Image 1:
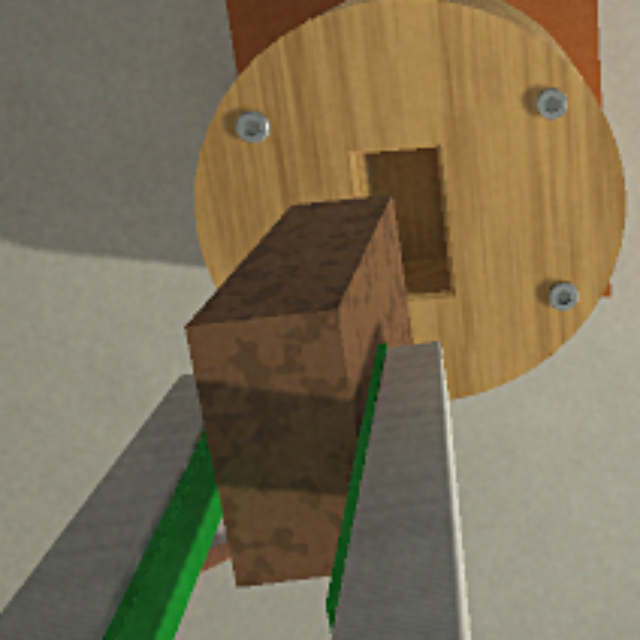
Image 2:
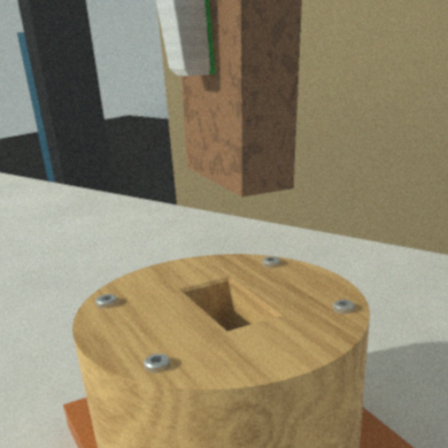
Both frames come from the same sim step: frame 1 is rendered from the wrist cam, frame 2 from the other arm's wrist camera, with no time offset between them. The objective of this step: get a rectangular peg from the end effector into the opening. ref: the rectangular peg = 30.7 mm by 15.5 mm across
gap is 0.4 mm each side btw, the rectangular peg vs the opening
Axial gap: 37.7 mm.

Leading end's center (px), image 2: (237, 177)
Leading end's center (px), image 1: (356, 293)
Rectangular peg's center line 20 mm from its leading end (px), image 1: (329, 353)
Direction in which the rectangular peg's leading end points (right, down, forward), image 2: [-0.04, 0.85, 0.52]
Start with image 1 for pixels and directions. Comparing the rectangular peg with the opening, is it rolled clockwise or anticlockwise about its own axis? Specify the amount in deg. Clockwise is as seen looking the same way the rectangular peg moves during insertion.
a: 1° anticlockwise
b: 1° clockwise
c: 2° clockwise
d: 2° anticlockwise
d
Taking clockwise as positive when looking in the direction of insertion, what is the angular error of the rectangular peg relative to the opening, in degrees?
-2°
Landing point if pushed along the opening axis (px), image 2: (243, 303)
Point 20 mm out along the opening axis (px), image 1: (393, 265)
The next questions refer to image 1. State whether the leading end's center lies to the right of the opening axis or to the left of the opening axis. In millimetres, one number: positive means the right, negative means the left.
-4.5
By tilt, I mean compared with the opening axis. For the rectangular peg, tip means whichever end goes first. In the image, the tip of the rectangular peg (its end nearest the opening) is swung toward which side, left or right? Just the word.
right
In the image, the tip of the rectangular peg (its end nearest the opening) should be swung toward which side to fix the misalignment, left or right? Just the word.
left
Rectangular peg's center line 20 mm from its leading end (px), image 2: (237, 97)
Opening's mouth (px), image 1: (403, 225)
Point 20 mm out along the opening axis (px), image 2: (224, 238)
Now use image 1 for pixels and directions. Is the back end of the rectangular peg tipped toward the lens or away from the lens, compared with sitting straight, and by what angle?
Toward the lens, 2°
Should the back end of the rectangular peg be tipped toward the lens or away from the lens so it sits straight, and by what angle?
Away from the lens, 2°
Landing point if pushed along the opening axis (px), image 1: (384, 211)
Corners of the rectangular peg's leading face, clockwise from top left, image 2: (186, 167), (234, 161), (293, 188), (241, 197)
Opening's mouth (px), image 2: (228, 301)
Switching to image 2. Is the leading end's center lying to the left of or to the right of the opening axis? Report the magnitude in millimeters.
Right, 4.6 mm
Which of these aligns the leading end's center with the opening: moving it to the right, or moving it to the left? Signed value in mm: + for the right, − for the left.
-4.6
